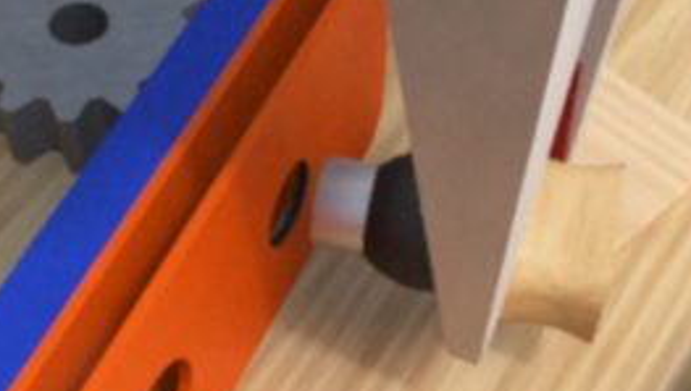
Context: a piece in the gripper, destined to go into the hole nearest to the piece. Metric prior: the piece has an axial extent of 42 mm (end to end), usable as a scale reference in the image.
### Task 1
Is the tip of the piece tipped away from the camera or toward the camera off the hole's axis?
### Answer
toward

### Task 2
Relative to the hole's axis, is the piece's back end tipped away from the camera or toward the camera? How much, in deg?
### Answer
away, 7°

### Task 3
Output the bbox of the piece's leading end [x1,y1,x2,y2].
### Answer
[309, 157, 329, 243]

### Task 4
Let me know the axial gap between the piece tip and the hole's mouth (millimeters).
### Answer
4 mm

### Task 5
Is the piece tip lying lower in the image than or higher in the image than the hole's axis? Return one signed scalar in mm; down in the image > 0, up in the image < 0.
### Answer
-2

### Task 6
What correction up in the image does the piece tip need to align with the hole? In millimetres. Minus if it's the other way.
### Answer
-2

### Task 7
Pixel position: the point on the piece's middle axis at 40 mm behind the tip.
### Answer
x=596, y=251

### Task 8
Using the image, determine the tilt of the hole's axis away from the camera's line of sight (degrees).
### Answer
74°

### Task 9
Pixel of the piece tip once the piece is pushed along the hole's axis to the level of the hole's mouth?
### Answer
x=294, y=191

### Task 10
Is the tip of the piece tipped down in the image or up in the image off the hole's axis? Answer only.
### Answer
down

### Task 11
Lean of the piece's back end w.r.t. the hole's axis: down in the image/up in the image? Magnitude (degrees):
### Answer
up, 9°

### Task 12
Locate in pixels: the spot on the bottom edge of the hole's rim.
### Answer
x=273, y=247

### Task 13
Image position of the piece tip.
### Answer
x=319, y=200

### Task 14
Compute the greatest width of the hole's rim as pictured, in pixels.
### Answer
94 px

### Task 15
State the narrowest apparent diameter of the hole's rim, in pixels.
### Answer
26 px

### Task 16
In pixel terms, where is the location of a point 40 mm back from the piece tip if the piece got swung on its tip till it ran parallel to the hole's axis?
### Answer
x=584, y=294

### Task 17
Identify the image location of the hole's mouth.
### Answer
x=289, y=203

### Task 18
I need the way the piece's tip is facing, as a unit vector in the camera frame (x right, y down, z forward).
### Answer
[-0.98, -0.19, 0.11]

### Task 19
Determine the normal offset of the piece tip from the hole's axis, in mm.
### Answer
2 mm

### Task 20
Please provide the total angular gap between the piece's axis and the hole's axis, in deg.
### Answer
11°
